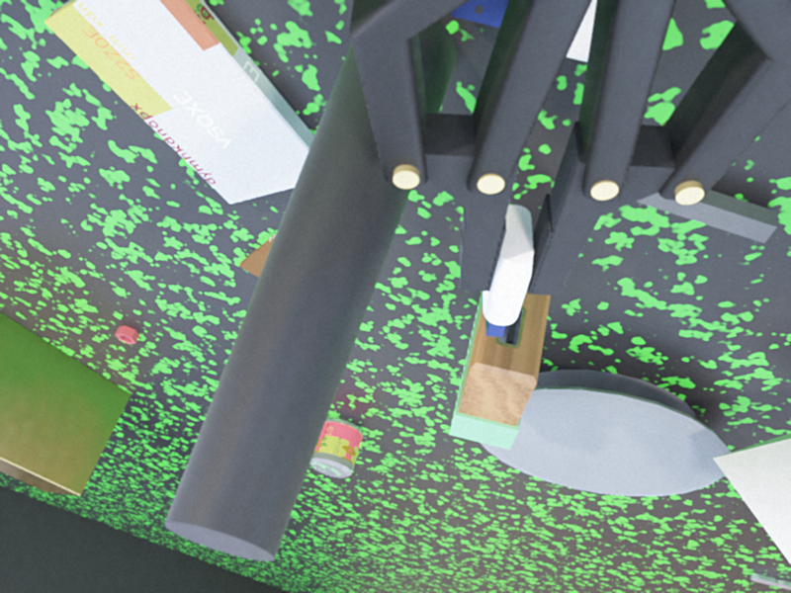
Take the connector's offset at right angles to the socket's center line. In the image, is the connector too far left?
Yes
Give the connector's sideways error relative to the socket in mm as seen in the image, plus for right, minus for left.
-5 mm
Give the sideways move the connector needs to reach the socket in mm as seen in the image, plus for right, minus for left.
+5 mm
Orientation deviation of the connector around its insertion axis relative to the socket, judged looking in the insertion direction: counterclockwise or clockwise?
counterclockwise
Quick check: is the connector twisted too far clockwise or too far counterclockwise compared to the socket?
counterclockwise
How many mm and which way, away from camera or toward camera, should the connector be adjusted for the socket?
9 mm away from the camera.
